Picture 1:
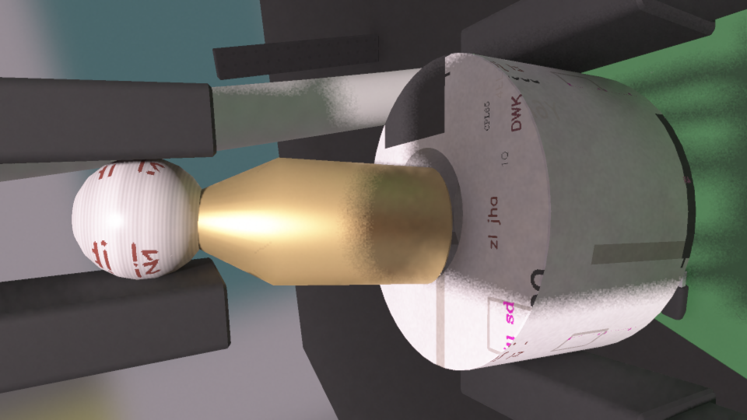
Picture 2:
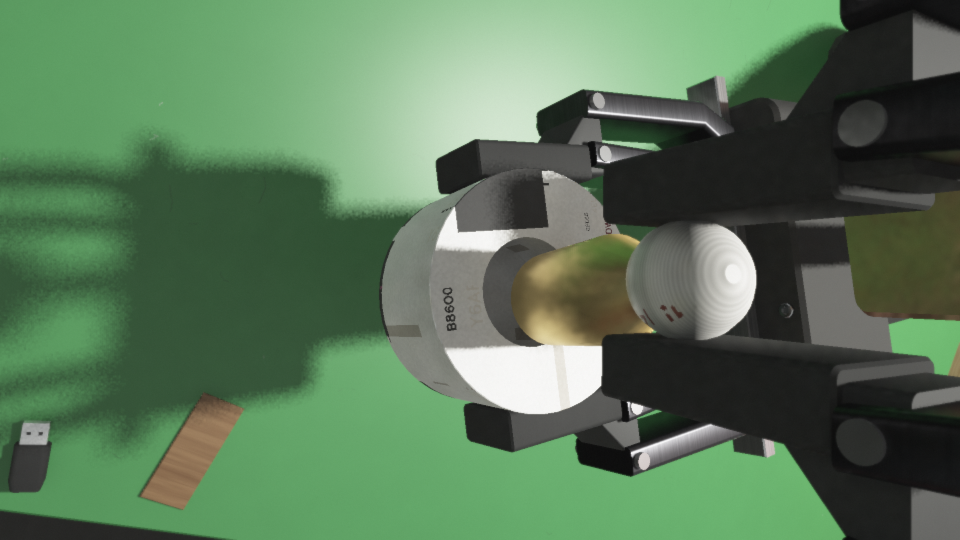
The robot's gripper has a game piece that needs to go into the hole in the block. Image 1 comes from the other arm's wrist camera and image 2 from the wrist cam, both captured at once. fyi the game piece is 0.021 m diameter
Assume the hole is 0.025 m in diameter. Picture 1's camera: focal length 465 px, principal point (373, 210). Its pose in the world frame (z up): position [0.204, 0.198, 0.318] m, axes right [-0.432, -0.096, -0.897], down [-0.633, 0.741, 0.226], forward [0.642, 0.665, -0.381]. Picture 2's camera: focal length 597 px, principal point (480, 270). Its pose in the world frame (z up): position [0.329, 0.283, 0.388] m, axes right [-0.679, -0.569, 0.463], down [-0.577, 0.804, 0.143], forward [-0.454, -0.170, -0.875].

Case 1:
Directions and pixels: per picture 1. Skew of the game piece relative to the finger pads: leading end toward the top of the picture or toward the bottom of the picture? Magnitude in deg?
6° down

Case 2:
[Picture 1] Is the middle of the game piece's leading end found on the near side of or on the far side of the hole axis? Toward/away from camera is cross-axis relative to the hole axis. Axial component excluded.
Near side

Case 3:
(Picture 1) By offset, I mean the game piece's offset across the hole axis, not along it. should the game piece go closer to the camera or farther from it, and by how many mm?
farther from the camera, 4.4 mm

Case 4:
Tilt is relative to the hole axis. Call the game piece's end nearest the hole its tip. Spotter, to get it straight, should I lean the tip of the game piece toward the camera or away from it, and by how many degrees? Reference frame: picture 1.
Away from the camera, 9°

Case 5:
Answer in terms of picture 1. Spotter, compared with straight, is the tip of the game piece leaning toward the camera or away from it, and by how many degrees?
Toward the camera, 9°

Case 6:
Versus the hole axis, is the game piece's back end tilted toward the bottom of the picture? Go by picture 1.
No
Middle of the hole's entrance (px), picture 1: (423, 213)
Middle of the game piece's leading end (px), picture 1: (428, 225)
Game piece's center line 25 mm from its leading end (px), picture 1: (289, 221)
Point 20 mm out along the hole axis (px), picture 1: (324, 213)
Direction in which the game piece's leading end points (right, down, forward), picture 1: [0.96, 0.04, 0.27]
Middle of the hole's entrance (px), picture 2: (530, 291)
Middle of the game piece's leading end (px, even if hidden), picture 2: (552, 298)
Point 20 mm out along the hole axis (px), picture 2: (587, 285)
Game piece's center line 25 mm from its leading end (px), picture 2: (611, 290)
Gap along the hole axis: 0.18 cm
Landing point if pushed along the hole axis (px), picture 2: (548, 299)
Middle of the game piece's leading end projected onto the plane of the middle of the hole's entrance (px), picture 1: (436, 225)

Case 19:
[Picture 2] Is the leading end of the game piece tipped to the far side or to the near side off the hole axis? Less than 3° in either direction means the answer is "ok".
Far side

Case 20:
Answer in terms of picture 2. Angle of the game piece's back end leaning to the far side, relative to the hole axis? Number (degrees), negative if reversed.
-9
